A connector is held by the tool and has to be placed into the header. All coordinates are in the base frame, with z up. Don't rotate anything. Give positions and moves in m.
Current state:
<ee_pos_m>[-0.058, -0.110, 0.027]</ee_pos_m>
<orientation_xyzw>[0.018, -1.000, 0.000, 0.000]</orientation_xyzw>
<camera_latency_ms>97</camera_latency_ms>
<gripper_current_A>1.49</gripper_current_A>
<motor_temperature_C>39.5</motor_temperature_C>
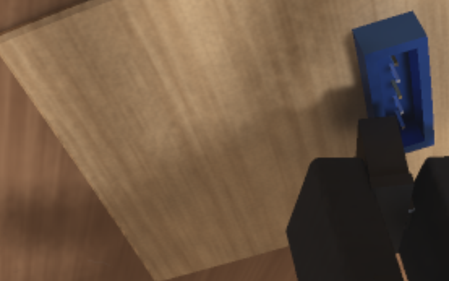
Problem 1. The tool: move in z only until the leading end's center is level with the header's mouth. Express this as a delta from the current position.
[0.000, 0.000, -0.003]
